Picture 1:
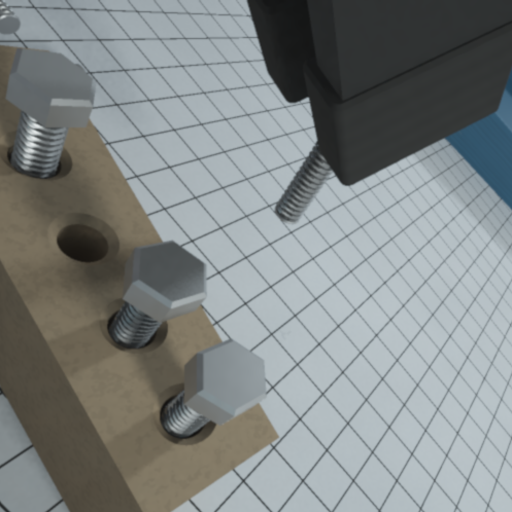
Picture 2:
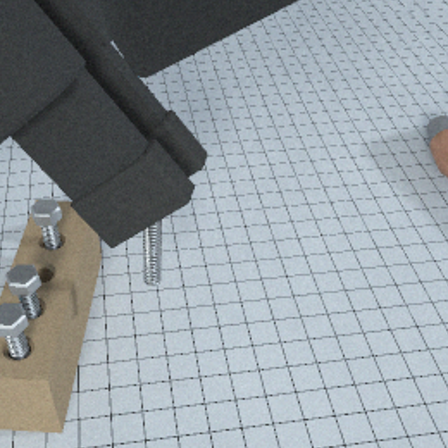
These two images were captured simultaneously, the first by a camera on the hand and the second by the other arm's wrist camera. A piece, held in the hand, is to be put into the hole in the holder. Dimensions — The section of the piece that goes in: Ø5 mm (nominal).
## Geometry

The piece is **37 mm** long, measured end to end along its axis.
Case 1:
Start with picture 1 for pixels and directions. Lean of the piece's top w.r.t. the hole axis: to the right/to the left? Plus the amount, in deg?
5° left

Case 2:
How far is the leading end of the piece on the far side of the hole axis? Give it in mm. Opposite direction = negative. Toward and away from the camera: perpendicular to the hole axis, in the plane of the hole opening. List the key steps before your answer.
Picture 1: leading end at (286, 214), hole at (85, 238)
Picture 2: leading end at (152, 281), hole at (42, 272)
Let g be the gap along the axis, d the offset away from picture 1's camera, and s the offset to the right in picture 1
s ≈ 21.2 mm
In picture 1 it looks 16.6 mm out along the axis: 0.59 g + 0.79 d - 0.2 s = 16.6
In picture 2 it looks 28.8 mm across the axis (right is positive): 0.98 d + 0.21 s = 28.8
Solving: g = 2.1 mm, d = 24.8 mm
Answer: 24.8

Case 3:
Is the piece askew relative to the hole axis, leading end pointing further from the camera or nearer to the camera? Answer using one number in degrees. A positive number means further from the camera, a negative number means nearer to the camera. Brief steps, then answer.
Leading end at (286, 214)
10 mm back along its center line: (313, 174)
If it were straight, that would be at (316, 180)
The difference has a component of 3.4 px further from the camera
At about 3.54 px/mm, that's 3.4 / 3.54 = 1.0 mm
Its top leans asin(1.0 / 10) = 6° that way, so its leading end points nearer to the camera
Answer: -6

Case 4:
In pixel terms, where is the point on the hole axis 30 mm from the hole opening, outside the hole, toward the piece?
(162, 59)

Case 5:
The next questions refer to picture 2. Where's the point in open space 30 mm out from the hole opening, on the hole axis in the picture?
(23, 193)

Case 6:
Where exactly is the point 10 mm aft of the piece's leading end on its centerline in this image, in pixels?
(152, 253)

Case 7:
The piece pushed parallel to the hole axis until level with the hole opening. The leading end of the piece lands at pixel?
(152, 286)

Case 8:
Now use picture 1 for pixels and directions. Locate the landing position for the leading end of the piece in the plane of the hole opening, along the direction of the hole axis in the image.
(280, 221)

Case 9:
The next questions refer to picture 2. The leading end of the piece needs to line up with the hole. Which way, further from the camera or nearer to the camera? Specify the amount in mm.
12.0 mm further

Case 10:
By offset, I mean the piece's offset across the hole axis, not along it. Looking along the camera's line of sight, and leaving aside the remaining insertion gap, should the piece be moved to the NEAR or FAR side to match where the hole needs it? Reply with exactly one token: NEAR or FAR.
FAR
